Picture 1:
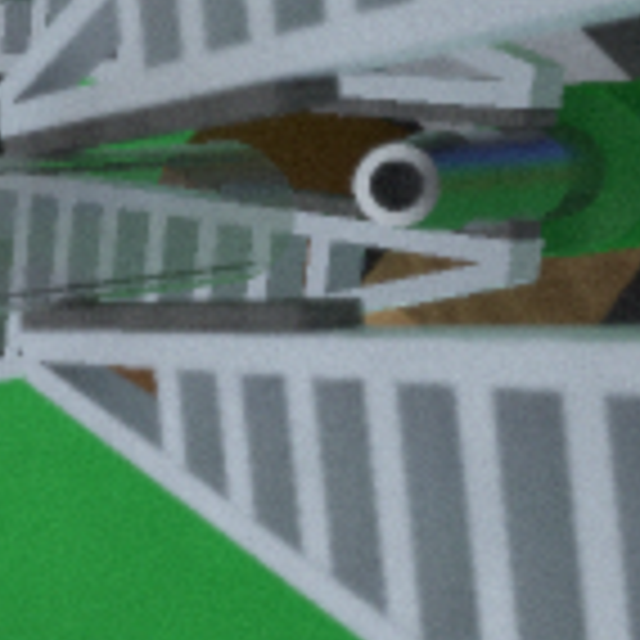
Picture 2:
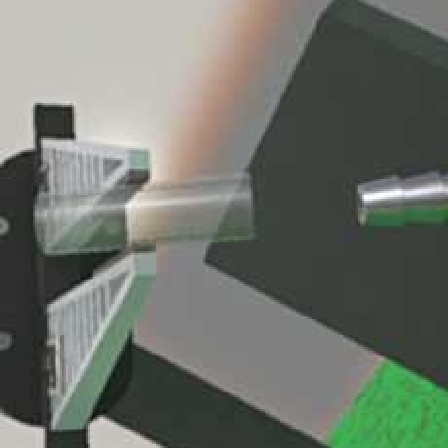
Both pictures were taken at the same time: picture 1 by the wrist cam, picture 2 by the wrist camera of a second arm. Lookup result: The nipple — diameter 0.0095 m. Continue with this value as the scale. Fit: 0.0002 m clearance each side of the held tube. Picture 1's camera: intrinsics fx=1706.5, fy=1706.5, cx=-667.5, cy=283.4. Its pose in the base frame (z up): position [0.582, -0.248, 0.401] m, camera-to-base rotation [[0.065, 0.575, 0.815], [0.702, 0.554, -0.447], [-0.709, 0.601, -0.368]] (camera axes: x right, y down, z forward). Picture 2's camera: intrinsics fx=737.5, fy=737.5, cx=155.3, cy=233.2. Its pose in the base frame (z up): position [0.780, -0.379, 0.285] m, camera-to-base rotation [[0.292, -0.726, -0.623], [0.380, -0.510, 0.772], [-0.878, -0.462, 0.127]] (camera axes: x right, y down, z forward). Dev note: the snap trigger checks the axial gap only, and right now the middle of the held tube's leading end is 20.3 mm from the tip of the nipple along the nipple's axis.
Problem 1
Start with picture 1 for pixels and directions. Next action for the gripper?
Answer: Move the held tube 1 mm up in the image and 4 mm closer to the camera. Then push it straight on.
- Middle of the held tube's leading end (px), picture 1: (227, 212)
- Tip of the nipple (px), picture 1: (396, 185)
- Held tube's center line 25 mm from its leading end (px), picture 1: (37, 231)
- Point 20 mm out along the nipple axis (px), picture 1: (268, 197)
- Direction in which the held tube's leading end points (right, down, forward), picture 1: [0.86, -0.08, 0.50]
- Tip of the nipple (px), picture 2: (361, 204)
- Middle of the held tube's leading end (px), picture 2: (252, 205)
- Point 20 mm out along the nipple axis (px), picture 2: (254, 214)
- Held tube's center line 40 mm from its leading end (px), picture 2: (45, 224)
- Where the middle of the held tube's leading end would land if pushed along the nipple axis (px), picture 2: (363, 195)
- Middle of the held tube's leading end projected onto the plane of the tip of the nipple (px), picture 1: (356, 199)
